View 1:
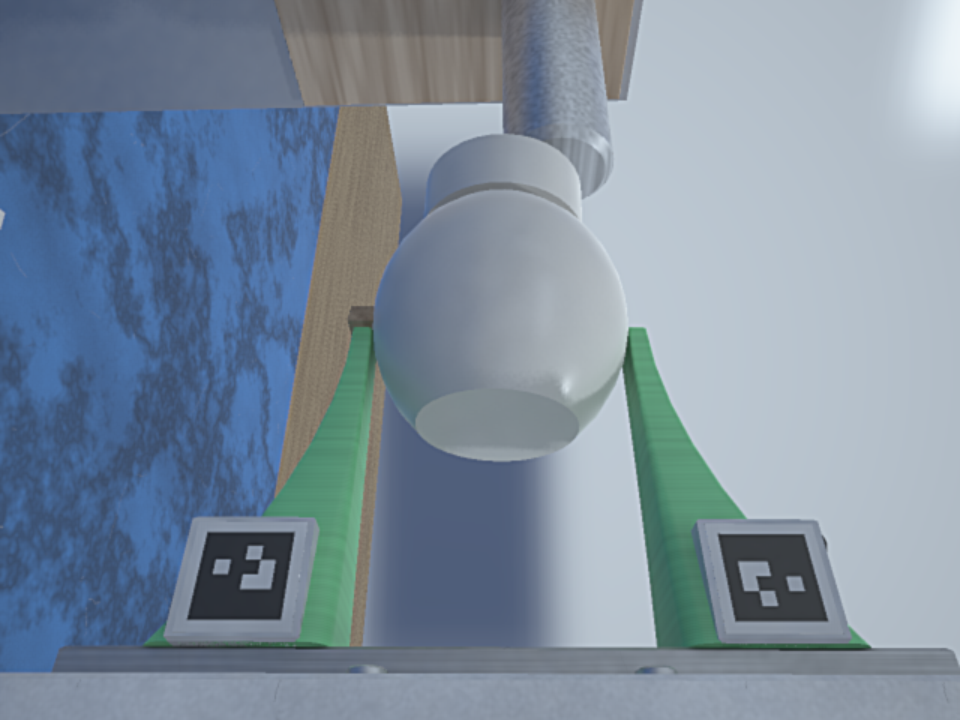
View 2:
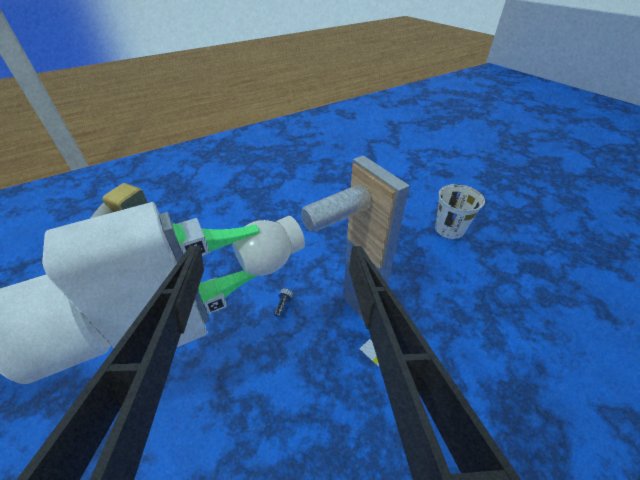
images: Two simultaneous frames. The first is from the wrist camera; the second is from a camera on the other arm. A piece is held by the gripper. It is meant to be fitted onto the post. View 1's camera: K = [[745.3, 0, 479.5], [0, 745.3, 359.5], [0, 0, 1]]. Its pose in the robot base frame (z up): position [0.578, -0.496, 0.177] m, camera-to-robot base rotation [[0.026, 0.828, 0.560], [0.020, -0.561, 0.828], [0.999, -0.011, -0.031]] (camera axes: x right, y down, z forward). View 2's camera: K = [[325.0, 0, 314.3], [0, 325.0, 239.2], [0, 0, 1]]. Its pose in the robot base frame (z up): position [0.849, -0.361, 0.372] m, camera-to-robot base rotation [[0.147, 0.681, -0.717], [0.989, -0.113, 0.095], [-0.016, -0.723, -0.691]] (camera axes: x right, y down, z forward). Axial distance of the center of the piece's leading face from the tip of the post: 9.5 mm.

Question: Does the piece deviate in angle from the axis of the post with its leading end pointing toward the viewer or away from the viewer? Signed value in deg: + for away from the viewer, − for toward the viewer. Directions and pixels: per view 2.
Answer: -1
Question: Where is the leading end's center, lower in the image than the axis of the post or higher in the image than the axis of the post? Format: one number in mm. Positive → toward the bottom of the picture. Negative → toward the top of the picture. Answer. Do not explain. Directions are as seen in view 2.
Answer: +5.5
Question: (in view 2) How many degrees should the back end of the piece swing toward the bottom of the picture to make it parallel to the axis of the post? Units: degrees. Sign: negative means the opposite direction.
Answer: -1
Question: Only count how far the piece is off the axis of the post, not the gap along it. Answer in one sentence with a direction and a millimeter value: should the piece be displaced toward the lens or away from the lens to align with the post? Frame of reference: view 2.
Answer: It should be displaced 11.6 mm toward the lens.
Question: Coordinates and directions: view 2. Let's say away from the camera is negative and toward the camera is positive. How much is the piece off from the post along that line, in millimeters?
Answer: -11.6 mm
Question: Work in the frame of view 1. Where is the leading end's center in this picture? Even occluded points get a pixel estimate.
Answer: (503, 192)
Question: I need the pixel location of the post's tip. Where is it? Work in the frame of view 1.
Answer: (558, 173)
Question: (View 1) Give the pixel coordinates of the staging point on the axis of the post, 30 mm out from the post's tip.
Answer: (566, 283)
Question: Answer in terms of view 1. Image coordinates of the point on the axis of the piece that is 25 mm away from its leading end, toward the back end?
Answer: (500, 289)
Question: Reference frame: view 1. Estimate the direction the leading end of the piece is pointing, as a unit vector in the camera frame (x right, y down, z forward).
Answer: [0.04, -0.86, 0.52]
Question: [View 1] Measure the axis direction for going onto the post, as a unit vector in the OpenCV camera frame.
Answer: [0.01, -0.85, 0.52]
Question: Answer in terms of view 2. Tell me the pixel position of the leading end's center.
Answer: (295, 232)
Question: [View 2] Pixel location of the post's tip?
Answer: (307, 220)
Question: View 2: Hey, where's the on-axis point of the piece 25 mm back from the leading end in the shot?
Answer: (270, 243)
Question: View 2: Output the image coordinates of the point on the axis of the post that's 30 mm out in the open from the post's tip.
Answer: (276, 233)
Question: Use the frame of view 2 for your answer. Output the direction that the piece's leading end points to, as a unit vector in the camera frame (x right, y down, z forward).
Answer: [0.84, -0.41, 0.37]
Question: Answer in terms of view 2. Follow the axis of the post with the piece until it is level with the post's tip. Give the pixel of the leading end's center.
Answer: (304, 228)
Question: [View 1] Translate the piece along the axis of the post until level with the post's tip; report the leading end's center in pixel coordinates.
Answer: (502, 159)
